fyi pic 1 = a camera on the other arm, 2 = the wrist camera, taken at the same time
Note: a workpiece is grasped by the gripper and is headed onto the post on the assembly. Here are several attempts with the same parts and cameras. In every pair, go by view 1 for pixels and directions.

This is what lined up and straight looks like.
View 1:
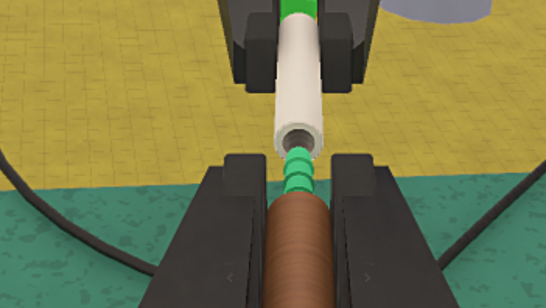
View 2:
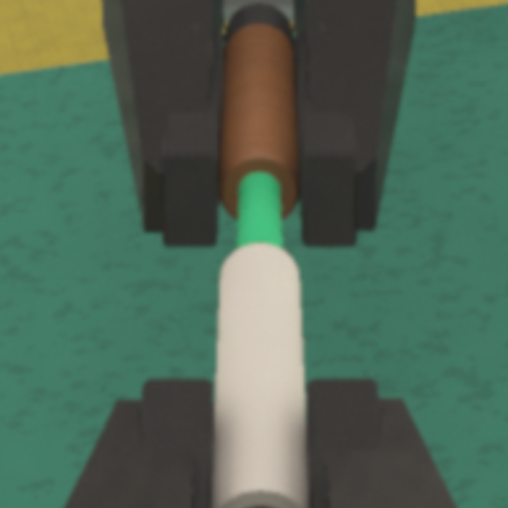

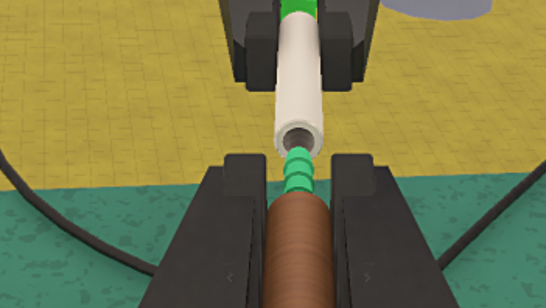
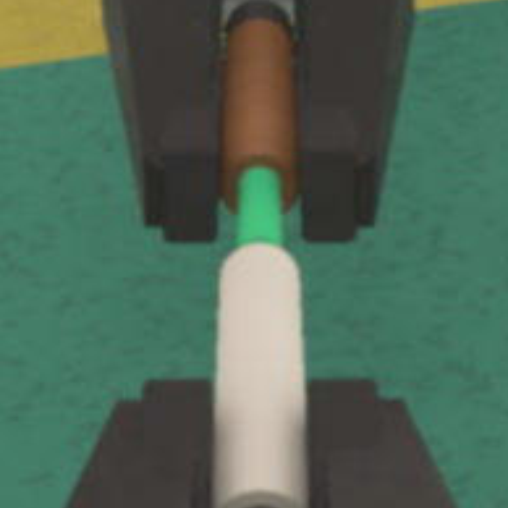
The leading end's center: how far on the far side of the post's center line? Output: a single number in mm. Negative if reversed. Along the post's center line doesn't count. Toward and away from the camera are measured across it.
0.2

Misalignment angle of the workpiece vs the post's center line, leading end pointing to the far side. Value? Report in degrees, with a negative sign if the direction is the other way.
0

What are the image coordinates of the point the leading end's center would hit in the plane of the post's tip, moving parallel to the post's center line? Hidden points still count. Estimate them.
[298, 158]

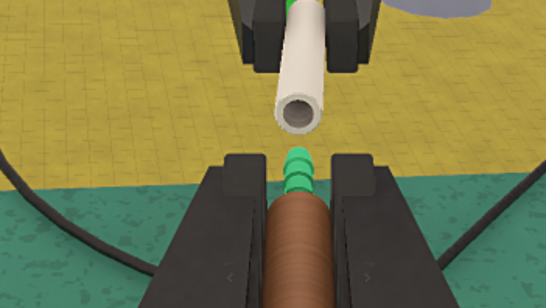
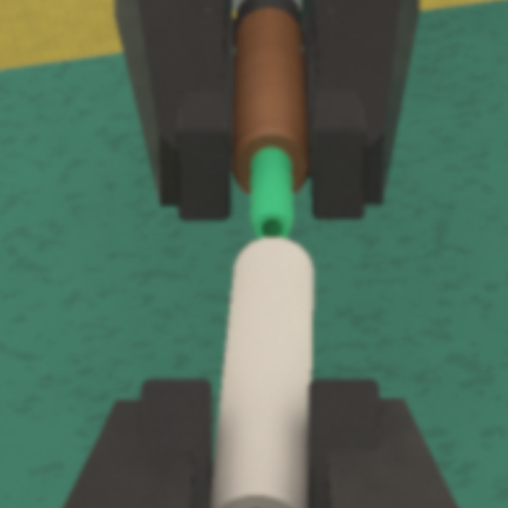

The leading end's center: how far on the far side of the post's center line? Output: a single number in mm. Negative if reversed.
-1.1

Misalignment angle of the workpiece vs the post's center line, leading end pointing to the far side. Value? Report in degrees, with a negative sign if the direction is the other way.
-1

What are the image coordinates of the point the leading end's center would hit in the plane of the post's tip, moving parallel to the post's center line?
[298, 151]

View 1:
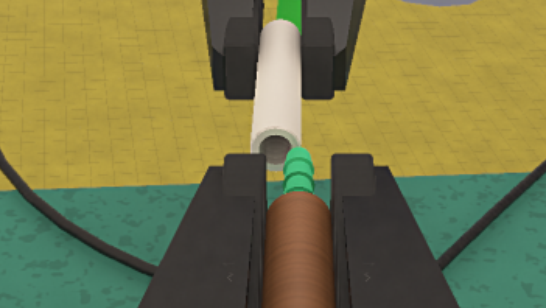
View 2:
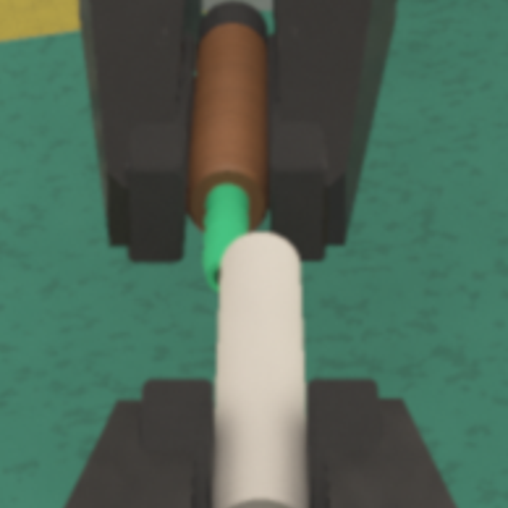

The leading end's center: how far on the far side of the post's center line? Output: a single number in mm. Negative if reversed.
-1.3

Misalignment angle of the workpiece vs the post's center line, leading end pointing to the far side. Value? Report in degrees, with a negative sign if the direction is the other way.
-1

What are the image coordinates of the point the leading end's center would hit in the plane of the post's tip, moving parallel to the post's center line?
[275, 150]

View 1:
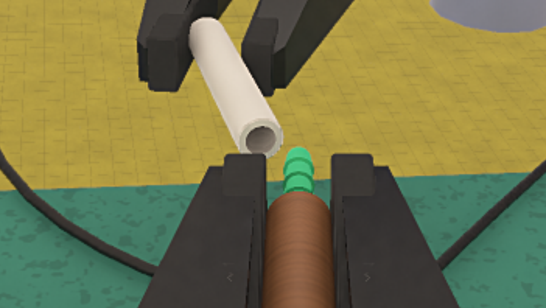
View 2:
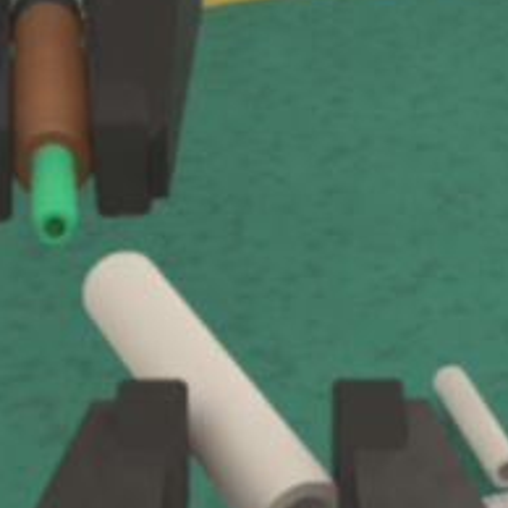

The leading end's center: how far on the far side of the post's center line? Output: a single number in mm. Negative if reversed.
2.7

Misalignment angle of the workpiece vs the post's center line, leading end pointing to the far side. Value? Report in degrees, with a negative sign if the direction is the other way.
-1

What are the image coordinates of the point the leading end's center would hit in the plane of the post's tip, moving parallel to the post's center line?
[258, 171]

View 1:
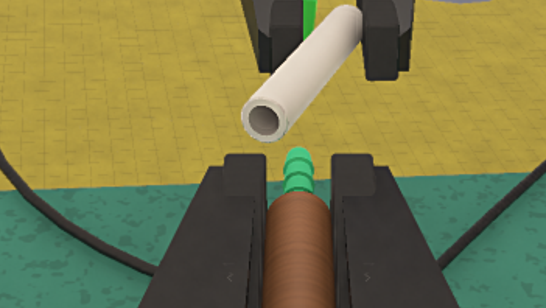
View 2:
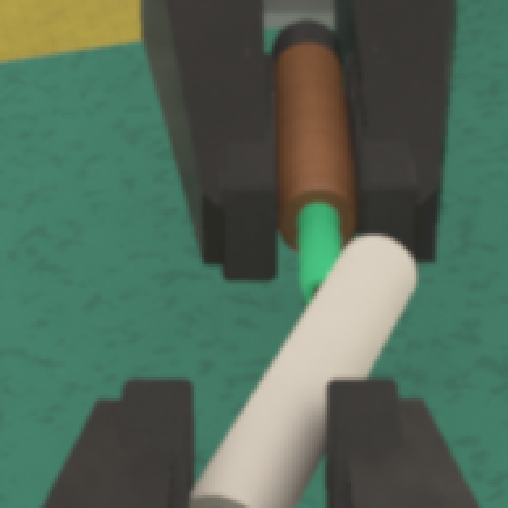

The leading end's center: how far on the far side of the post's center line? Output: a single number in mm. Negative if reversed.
-4.6

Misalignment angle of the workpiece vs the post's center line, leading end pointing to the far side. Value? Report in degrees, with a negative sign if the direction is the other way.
-1

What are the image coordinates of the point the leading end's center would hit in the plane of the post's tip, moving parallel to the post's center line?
[263, 131]
